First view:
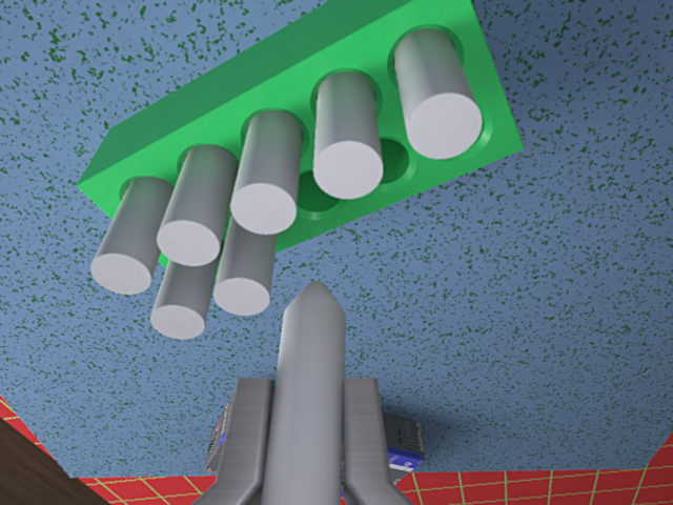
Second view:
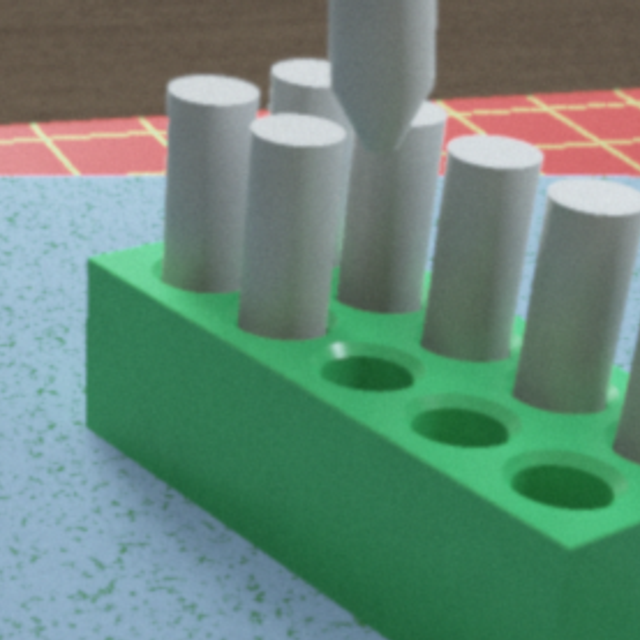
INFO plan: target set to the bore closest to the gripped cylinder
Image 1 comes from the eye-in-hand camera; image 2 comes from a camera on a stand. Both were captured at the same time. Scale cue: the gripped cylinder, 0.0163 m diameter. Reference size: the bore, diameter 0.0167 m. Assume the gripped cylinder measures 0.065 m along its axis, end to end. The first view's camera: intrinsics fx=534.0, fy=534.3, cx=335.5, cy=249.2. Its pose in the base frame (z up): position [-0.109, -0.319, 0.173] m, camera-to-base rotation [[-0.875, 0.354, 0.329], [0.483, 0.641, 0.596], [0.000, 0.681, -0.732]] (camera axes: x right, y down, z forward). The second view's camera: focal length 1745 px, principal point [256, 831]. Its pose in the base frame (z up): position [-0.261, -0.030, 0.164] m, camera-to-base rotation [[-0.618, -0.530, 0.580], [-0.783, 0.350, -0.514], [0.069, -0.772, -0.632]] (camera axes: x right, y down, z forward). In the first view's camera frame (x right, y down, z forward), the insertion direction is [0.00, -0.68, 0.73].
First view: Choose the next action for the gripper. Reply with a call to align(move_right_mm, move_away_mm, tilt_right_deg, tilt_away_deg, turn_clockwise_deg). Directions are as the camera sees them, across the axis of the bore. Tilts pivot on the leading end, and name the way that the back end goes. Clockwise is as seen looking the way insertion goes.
align(-1.5, -2.3, 2, -6, 0)
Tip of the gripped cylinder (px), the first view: [317, 287]
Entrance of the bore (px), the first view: [315, 195]
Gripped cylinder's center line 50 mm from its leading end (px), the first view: [302, 476]
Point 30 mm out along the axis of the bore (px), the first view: [312, 260]
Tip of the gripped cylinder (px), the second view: [381, 148]
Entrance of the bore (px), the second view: [368, 366]
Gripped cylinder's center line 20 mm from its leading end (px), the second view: [382, 14]
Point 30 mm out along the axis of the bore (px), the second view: [388, 194]
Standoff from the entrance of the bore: 37.8 mm
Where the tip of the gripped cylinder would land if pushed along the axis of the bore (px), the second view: [356, 369]
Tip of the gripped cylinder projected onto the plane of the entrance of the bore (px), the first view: [320, 201]
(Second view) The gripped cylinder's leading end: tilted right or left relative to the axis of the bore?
Right
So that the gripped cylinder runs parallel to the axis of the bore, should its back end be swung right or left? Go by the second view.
Right
